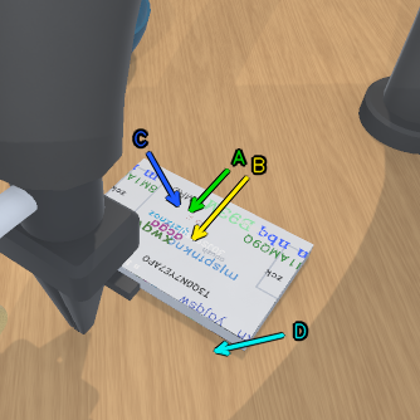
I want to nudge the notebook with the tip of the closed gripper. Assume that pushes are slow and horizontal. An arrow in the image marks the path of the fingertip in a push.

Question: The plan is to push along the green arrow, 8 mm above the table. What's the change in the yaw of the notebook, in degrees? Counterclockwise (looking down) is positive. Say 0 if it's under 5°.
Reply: 6
